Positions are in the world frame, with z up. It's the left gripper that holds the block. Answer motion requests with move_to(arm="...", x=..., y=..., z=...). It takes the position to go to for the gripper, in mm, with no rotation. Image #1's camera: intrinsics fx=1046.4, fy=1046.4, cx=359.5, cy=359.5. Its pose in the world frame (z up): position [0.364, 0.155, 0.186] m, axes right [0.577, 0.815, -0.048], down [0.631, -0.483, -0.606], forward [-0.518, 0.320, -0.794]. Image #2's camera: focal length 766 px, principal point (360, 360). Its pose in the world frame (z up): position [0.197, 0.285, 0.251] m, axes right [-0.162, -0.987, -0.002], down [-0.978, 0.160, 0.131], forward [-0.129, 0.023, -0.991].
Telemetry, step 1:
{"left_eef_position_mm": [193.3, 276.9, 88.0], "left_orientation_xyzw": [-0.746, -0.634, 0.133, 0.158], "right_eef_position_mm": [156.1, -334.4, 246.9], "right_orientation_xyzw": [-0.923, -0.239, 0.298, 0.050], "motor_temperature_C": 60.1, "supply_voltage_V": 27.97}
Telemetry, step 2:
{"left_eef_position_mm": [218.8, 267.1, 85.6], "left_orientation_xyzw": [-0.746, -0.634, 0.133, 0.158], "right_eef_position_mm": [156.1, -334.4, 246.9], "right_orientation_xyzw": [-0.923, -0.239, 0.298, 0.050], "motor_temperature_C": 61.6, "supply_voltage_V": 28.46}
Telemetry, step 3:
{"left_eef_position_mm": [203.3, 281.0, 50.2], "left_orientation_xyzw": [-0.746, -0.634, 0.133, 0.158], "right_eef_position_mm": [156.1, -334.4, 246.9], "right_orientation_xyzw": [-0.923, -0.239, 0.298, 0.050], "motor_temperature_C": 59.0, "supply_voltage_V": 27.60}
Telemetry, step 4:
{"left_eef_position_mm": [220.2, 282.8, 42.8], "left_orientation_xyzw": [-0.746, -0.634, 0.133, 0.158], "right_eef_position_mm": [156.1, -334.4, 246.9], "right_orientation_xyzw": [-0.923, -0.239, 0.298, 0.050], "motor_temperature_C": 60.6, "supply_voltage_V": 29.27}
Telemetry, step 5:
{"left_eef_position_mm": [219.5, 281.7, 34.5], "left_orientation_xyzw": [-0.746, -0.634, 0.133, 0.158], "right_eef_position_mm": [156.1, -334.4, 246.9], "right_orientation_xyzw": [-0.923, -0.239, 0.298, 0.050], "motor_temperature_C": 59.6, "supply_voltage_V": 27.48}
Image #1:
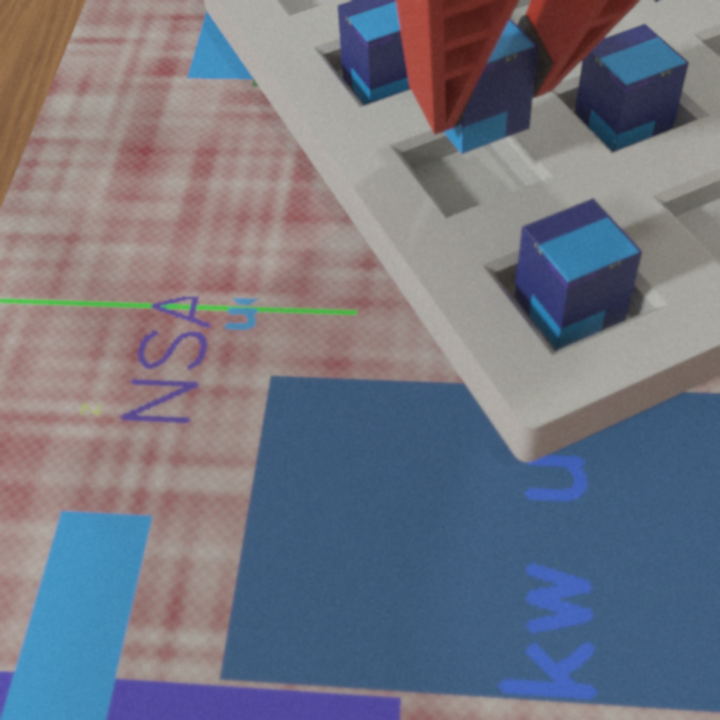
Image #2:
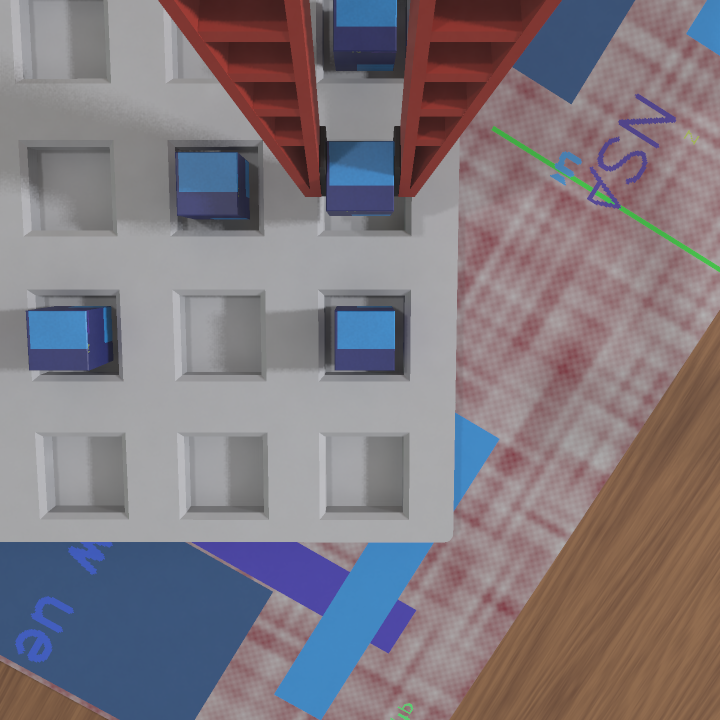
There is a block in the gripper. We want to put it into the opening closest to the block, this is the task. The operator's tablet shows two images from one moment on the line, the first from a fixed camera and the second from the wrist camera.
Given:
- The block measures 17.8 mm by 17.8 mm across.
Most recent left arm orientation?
[-0.746, -0.634, 0.133, 0.158]
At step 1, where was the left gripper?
[193.3, 276.9, 88.0]
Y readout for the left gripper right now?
281.7 mm
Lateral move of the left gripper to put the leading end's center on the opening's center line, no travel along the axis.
move_to(arm="left", x=219.3, y=280.3, z=34.5)
